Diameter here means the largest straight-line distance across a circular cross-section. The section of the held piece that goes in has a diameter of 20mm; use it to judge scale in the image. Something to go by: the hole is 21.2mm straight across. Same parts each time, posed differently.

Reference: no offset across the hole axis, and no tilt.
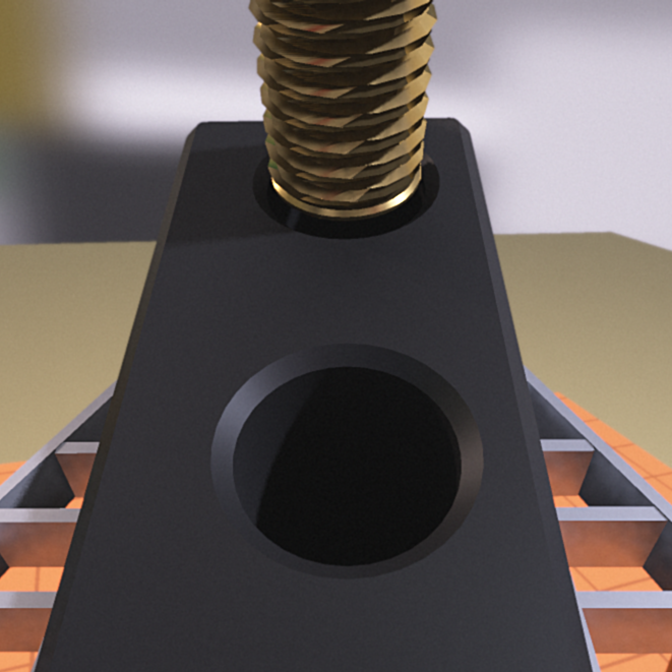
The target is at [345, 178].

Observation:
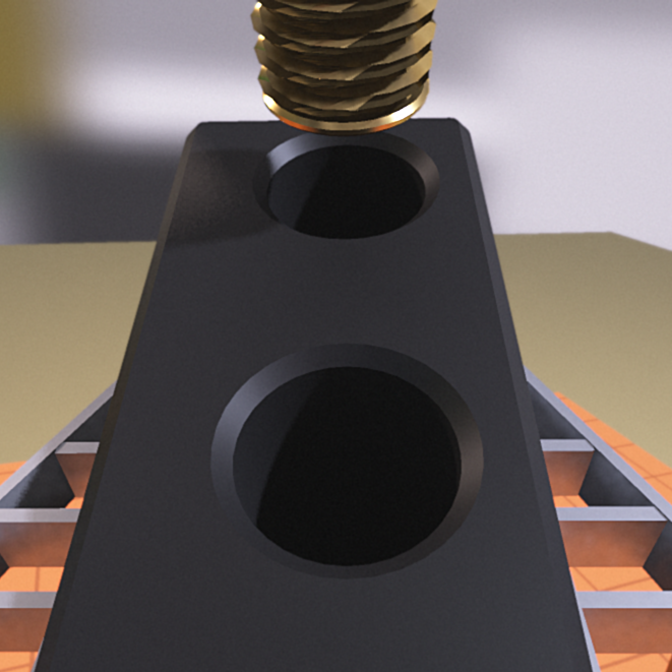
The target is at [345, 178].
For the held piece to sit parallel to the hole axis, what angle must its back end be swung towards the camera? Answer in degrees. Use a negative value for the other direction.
0

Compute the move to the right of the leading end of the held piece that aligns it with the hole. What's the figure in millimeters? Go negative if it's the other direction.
0.0

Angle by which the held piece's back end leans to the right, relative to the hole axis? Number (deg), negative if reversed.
0

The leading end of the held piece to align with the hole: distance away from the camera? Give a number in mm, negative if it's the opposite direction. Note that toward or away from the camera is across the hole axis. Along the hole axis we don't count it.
0.2

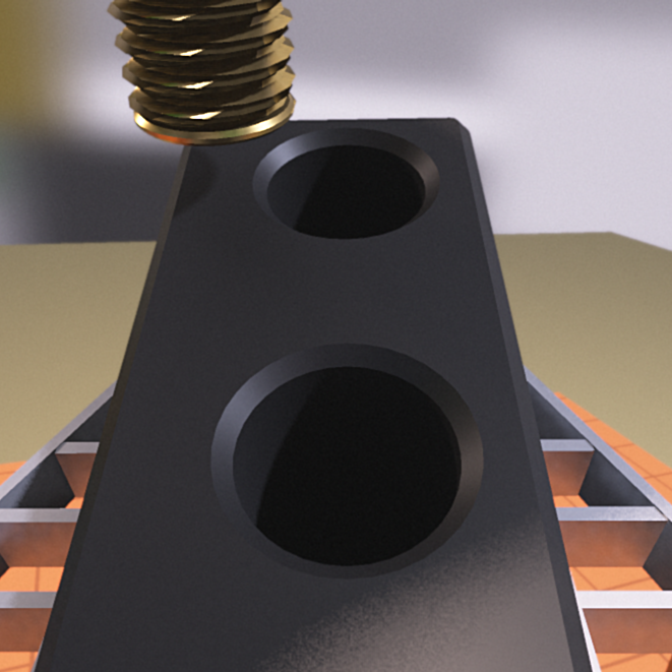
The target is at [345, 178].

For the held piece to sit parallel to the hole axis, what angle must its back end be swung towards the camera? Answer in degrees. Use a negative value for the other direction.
8

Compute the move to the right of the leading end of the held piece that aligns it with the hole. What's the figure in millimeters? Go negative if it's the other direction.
15.5

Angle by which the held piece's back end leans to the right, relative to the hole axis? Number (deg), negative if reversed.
2

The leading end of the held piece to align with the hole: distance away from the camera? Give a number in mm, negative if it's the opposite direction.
-2.6

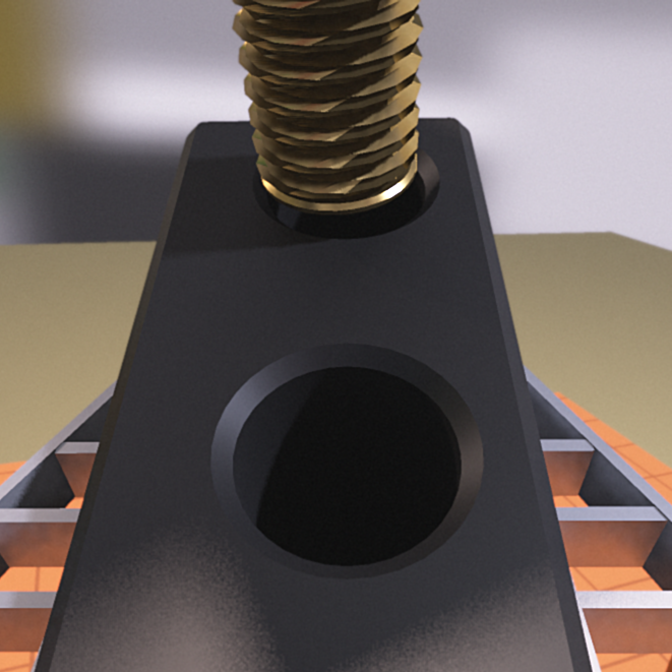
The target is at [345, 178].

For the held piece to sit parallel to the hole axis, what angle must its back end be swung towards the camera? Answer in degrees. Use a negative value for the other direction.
3

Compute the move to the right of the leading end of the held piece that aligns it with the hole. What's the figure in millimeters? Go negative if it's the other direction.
0.9

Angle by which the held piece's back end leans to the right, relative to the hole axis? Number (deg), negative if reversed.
-2

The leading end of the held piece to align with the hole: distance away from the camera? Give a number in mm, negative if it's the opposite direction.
2.7

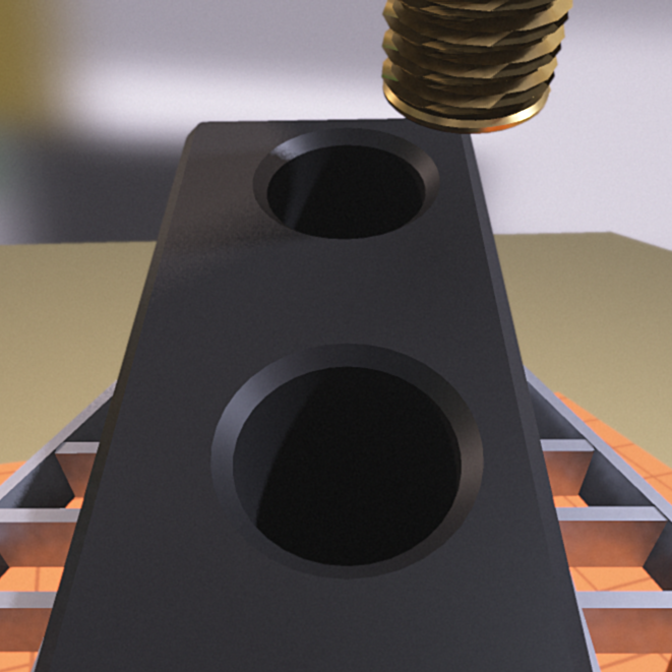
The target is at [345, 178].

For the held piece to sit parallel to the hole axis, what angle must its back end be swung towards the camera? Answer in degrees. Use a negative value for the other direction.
0

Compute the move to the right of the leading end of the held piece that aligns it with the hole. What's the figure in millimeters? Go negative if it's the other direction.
-13.9

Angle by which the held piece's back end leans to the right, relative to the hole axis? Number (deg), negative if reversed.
0

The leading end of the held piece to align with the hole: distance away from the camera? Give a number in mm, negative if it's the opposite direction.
-2.0

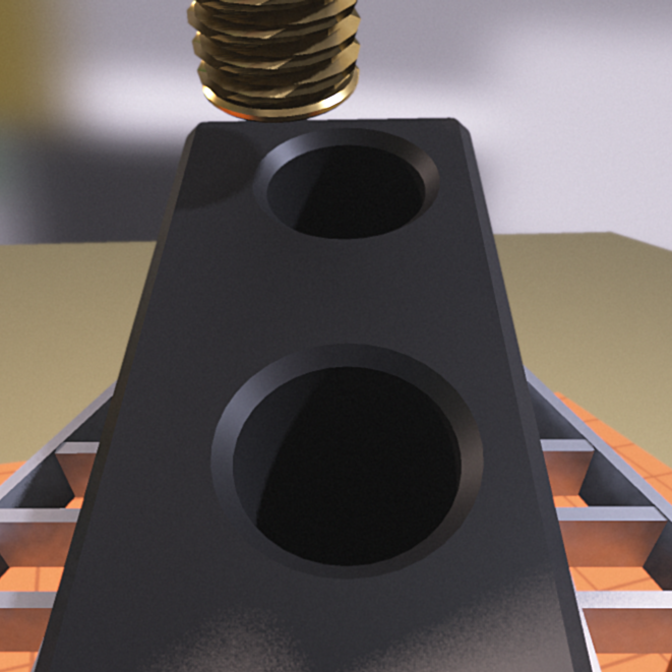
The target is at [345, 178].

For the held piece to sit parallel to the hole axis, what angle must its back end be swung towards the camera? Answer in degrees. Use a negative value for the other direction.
1

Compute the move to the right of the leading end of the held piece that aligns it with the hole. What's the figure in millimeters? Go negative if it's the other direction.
7.6

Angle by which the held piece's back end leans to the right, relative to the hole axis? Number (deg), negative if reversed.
0

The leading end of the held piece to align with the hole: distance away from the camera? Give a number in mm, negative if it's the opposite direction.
-5.7

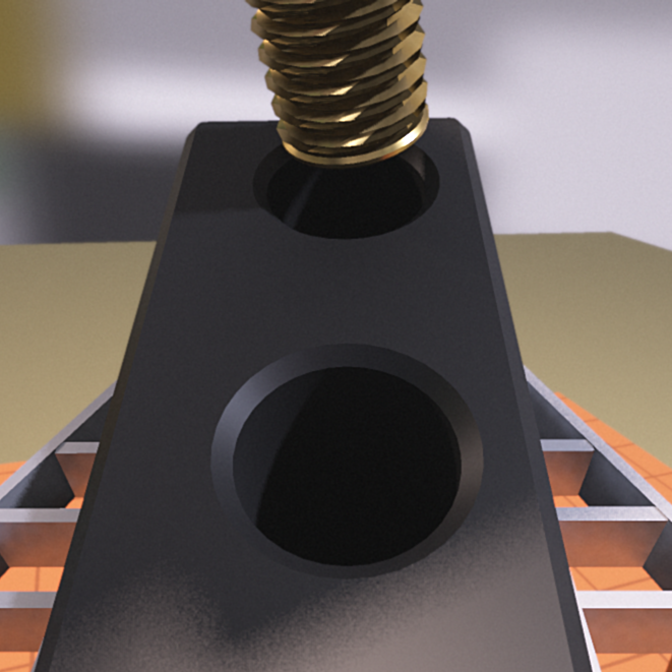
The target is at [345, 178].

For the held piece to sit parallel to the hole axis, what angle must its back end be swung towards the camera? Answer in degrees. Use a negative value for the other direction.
2

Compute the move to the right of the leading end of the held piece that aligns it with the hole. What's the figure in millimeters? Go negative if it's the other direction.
-1.2

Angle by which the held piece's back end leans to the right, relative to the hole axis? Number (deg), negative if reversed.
-9

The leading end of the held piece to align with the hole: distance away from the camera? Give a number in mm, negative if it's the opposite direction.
-5.0

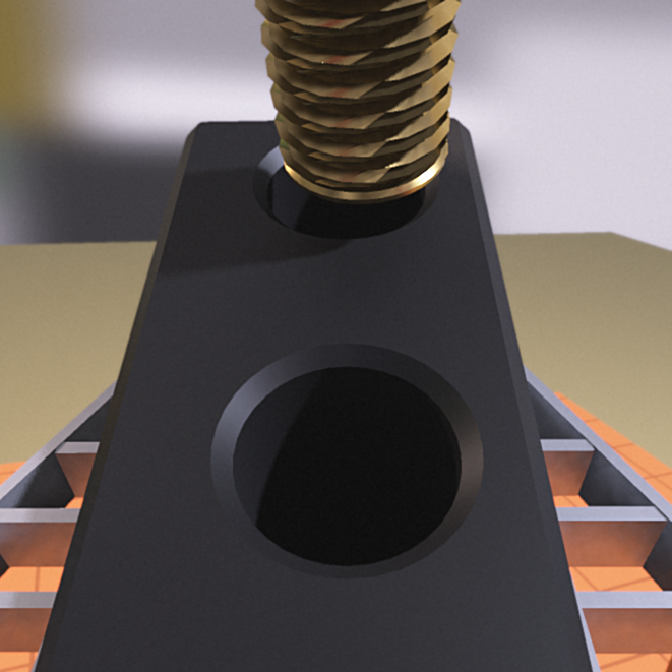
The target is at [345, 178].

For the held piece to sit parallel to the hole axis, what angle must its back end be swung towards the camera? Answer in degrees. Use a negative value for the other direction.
-2

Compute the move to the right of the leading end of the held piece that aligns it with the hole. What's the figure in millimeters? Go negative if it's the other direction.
-2.3

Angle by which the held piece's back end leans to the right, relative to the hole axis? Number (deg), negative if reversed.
-3

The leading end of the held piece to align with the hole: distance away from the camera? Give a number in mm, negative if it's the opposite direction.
4.6
